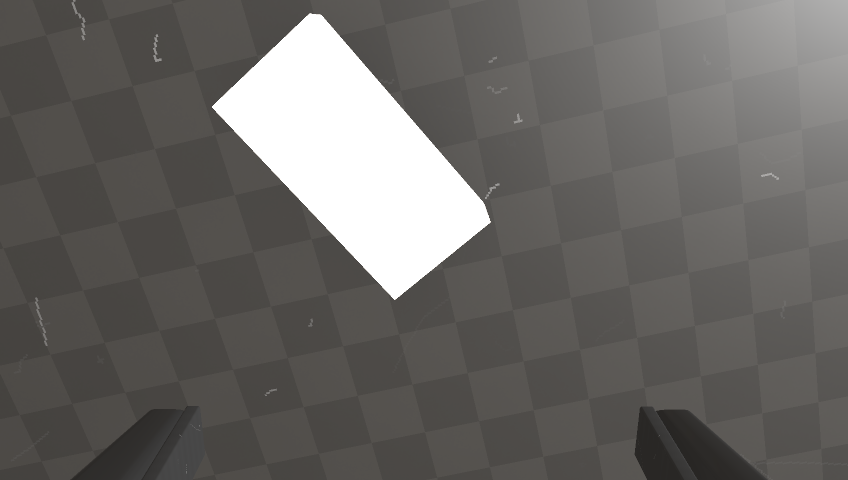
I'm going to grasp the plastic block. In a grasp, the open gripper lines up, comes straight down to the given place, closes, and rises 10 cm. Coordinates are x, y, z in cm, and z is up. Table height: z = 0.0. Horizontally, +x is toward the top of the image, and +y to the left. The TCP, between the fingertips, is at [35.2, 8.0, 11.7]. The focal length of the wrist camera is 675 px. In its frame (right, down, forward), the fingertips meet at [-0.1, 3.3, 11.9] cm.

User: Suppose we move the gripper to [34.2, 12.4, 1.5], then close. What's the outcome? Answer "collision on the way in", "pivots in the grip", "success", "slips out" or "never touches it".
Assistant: collision on the way in

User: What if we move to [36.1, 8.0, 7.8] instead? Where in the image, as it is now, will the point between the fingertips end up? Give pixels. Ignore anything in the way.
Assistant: [420, 296]

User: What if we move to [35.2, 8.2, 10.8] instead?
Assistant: [413, 401]

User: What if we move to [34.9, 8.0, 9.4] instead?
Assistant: [420, 376]
